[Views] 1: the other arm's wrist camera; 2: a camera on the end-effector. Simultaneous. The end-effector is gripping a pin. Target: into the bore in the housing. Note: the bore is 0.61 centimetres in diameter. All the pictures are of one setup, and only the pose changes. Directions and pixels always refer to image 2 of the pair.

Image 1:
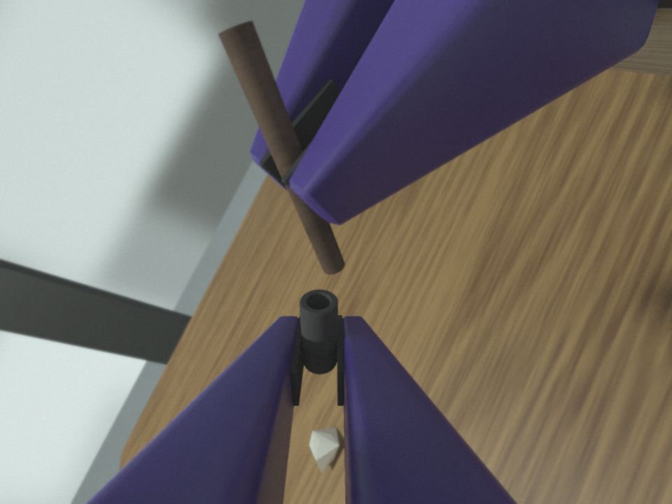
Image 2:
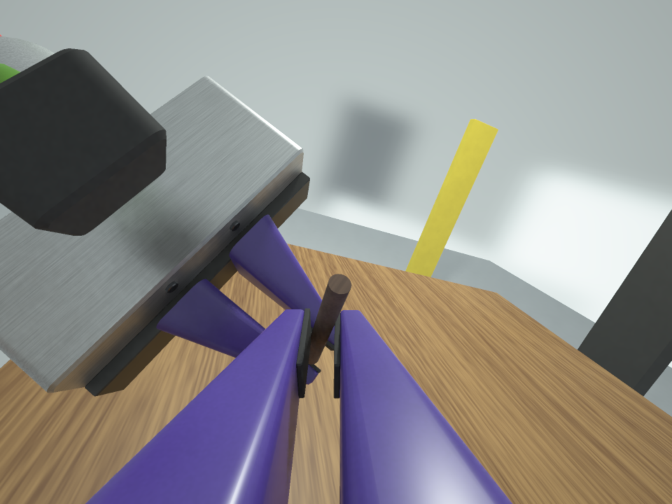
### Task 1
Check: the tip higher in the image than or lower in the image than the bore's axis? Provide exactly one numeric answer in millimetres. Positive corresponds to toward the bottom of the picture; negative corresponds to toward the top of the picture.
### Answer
4.9

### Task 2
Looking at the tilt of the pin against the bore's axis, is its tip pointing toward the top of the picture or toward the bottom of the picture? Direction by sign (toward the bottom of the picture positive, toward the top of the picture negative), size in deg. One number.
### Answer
17

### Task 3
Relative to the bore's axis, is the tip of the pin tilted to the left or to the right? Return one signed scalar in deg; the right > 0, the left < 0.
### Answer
-7
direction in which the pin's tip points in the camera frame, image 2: [-0.20, 0.61, 0.77]

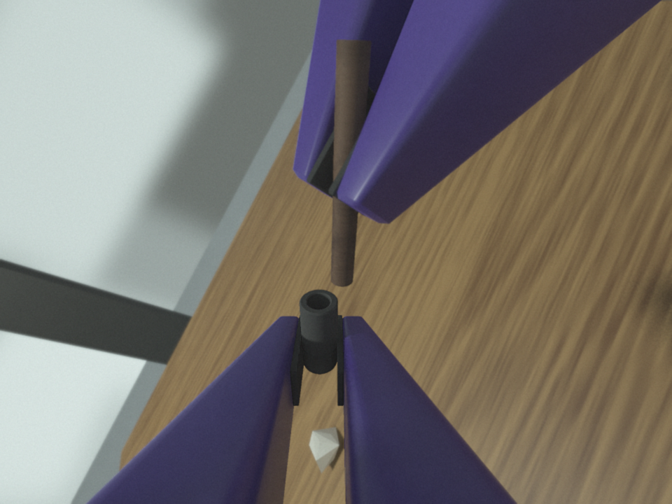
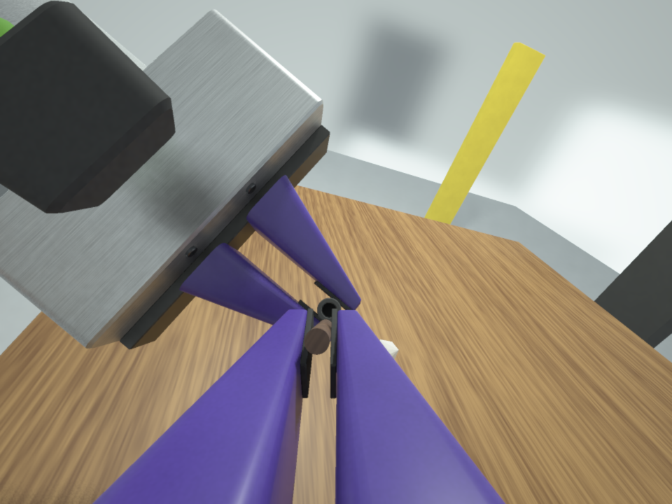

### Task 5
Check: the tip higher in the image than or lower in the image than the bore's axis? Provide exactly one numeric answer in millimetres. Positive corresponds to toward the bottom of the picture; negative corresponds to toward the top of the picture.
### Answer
6.4

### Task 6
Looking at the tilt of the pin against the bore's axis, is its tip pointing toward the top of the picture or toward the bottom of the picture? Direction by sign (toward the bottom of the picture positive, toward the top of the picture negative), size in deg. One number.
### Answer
0

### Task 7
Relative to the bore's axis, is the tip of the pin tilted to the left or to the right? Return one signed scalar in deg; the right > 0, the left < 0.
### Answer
2
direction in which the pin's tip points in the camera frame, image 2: [0.01, 0.18, 0.98]

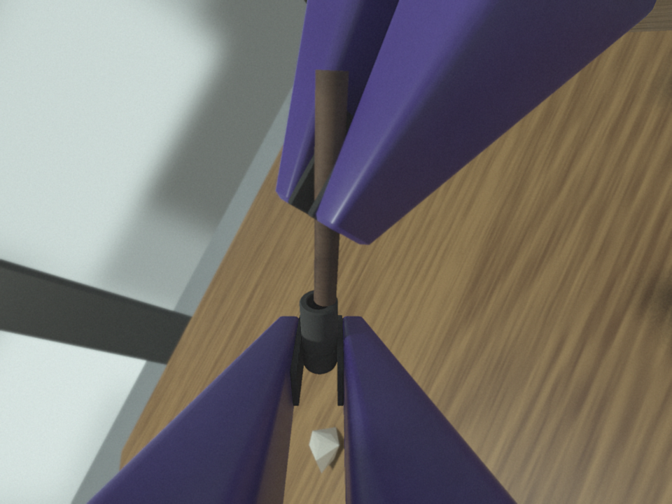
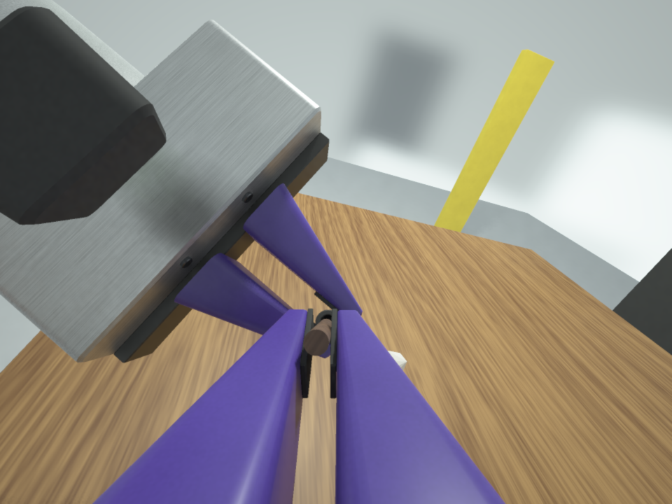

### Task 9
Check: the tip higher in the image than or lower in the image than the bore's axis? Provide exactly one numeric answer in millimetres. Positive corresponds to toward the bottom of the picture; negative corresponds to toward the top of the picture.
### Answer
1.5

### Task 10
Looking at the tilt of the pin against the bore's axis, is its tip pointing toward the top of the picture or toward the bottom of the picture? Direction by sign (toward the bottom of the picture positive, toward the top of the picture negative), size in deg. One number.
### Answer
-2

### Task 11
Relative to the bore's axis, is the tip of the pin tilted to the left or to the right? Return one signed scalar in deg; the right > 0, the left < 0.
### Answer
0
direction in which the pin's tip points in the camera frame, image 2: [0.01, 0.17, 0.99]

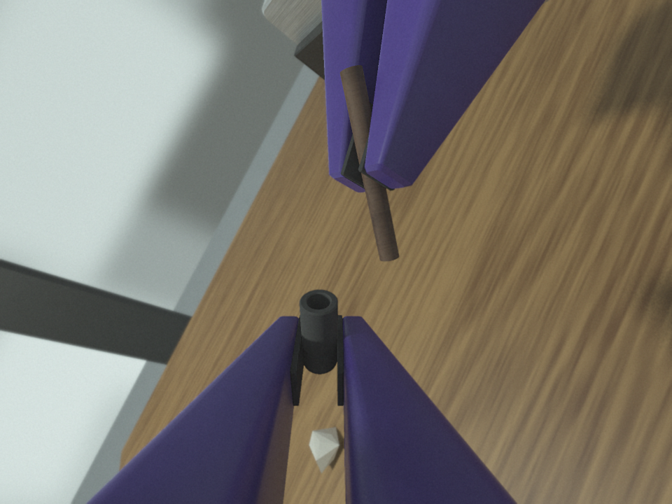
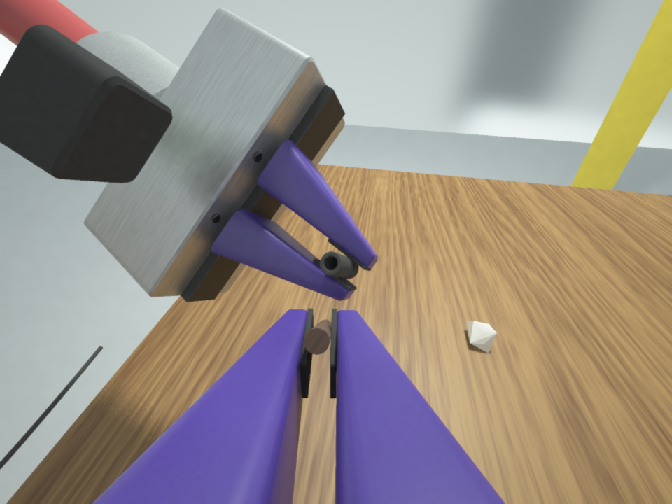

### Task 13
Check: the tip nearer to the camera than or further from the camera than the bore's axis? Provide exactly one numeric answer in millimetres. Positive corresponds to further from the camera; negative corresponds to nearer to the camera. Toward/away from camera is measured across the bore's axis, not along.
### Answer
-0.5

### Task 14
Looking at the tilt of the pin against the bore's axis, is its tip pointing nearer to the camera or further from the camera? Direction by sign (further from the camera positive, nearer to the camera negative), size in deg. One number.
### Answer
21

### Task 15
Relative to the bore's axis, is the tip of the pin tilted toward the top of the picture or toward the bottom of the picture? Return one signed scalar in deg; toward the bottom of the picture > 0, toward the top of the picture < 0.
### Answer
2
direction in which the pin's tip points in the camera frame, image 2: [0.01, 0.18, 0.98]

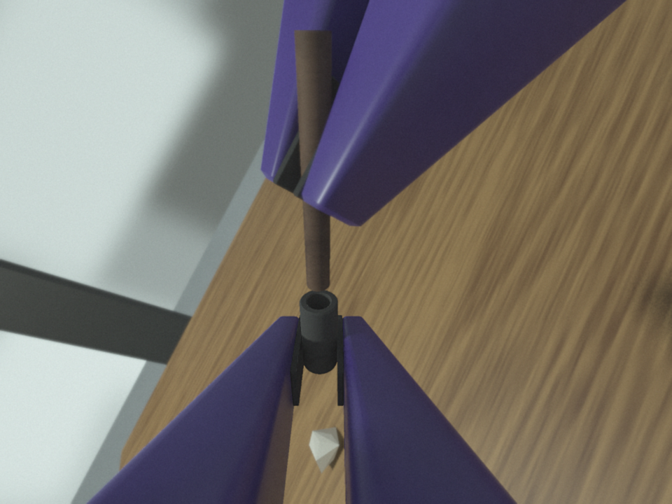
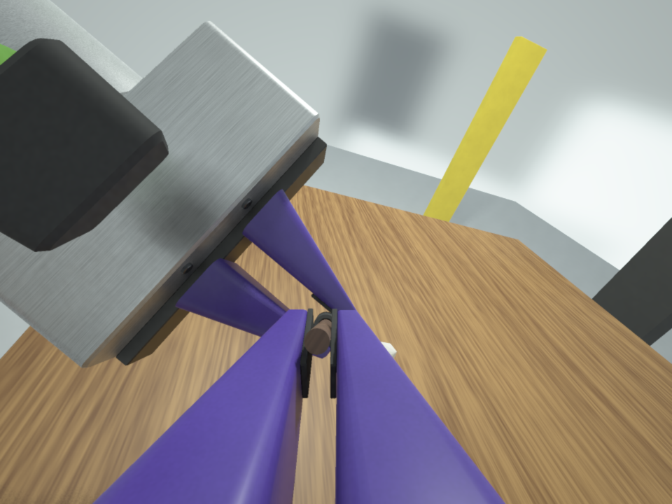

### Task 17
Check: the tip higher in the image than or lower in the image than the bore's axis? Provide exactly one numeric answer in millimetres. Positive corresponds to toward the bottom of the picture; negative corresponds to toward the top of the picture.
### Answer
0.0

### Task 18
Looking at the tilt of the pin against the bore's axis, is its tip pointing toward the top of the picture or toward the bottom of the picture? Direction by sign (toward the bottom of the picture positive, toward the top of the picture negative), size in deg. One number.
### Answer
1

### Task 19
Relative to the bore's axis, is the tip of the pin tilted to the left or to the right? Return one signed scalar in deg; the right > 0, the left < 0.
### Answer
2
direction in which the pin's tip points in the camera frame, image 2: [0.01, 0.18, 0.98]
